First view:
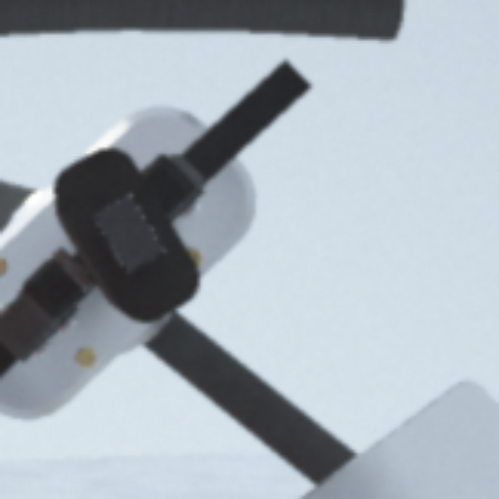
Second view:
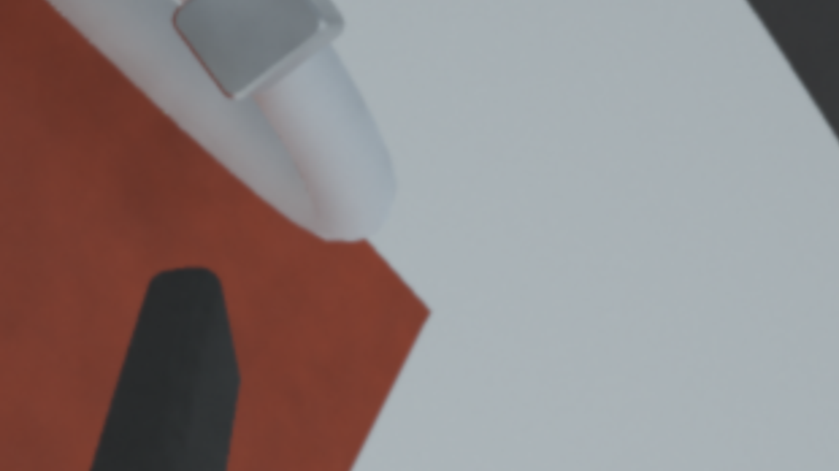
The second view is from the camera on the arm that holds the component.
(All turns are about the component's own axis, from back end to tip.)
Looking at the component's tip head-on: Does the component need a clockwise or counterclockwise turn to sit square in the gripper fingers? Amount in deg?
counterclockwise, 13.0 degrees

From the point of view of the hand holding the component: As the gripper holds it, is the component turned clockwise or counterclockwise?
counterclockwise

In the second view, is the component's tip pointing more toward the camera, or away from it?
away

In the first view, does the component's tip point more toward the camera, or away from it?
toward
